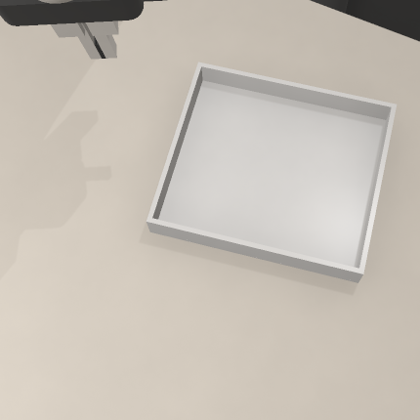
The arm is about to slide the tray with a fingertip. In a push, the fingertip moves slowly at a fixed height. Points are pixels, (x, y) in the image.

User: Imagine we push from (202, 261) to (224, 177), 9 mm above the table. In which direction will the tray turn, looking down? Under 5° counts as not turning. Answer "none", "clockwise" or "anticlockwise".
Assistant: clockwise
